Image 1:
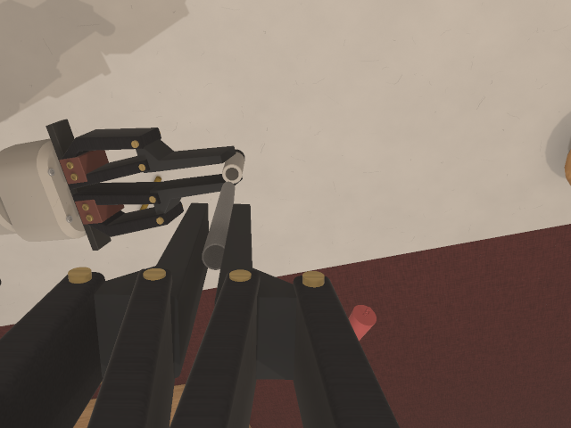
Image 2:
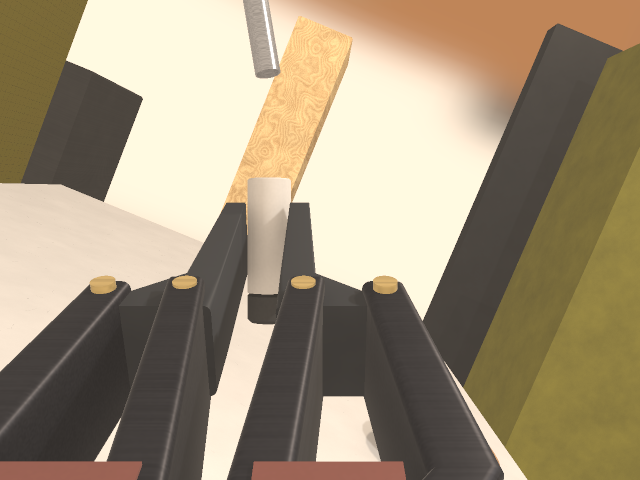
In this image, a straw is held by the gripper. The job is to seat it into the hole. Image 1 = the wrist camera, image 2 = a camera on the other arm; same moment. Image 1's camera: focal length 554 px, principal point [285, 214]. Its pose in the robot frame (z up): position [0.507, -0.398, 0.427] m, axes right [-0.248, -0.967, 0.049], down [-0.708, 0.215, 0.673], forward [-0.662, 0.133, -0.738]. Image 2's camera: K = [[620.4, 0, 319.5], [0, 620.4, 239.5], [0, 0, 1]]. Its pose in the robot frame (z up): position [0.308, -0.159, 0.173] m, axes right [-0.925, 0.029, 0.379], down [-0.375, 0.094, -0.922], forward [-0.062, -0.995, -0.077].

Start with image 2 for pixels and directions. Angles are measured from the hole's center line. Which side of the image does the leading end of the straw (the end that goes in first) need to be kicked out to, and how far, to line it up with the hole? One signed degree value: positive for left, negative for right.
9°
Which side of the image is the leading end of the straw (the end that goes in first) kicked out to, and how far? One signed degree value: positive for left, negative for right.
-9°
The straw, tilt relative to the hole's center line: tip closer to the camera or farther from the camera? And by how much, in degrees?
6° closer
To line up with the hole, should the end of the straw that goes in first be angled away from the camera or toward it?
away
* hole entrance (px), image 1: [232, 174]
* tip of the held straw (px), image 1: [228, 188]
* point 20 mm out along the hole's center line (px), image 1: [229, 183]
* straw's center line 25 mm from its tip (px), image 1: [227, 193]
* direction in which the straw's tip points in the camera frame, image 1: [-0.08, -0.16, 0.98]
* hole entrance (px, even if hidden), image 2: [269, 179]
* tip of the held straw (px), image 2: [267, 73]
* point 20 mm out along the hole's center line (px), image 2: [269, 105]
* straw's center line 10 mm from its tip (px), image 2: [262, 38]
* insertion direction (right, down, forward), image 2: [0.00, 1.00, 0.02]
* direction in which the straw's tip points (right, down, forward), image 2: [0.17, 0.98, -0.08]
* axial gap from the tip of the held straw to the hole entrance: 28.7 mm
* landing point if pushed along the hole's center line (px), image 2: [268, 179]
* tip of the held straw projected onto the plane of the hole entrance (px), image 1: [232, 173]
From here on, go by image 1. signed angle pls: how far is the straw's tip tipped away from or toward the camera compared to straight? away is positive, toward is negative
+11°
